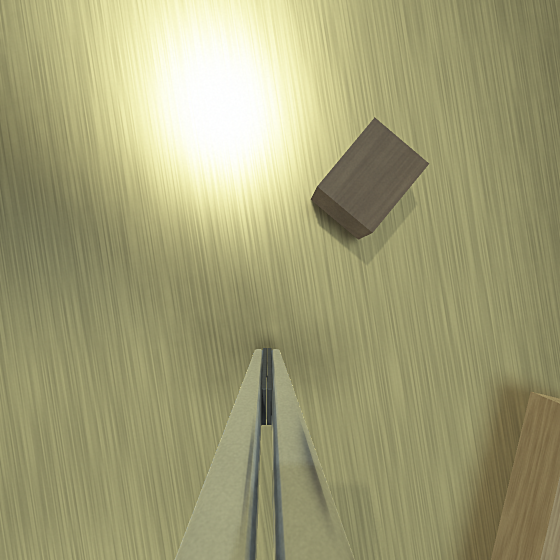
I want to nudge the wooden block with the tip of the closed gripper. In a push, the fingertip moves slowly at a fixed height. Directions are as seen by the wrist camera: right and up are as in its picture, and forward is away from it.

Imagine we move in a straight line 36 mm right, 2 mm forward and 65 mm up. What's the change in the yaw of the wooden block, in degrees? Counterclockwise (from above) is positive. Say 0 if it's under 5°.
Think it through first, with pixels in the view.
The push goes from [267, 362] to [352, 207].
In the view, it goes mostly up.
The center of mass is at [366, 182].
The push's line passes through the center of mass.
Pushing up, through the center of mass, slides it with almost no turn.
Answer: 0
